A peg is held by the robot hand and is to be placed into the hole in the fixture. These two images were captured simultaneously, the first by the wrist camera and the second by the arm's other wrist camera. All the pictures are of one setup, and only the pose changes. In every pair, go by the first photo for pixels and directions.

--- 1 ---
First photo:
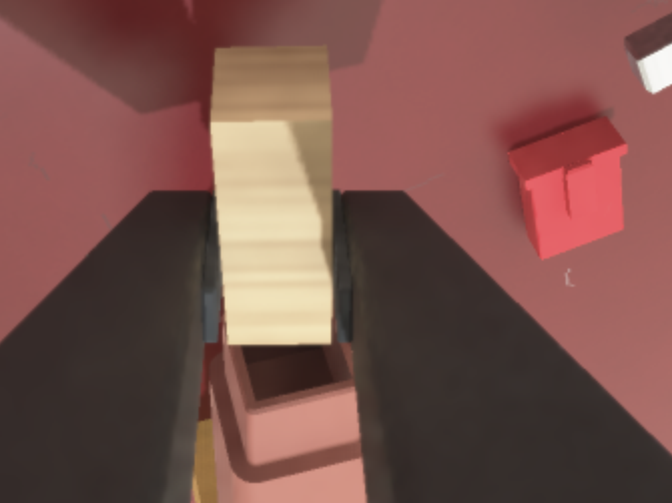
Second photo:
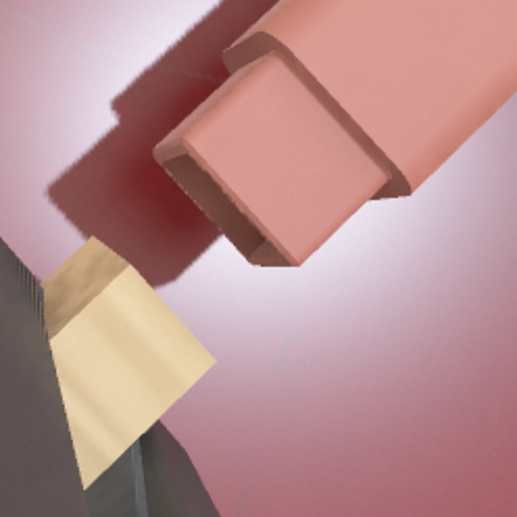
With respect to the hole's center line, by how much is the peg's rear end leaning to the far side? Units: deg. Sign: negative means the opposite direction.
3

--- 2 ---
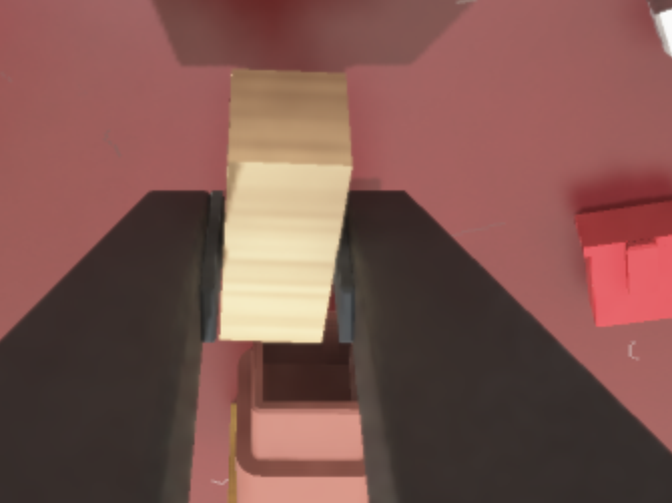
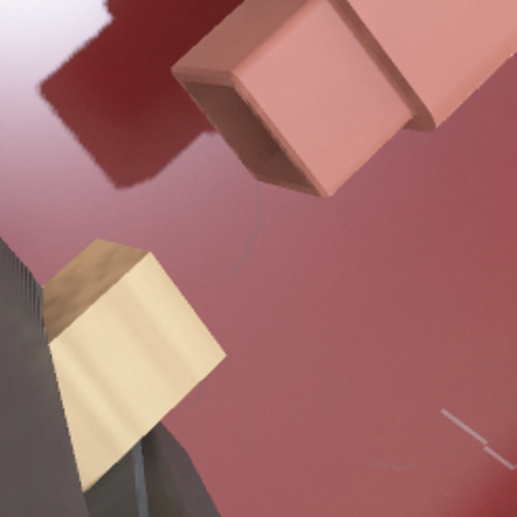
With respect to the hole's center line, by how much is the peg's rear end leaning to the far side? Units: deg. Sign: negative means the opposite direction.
-5
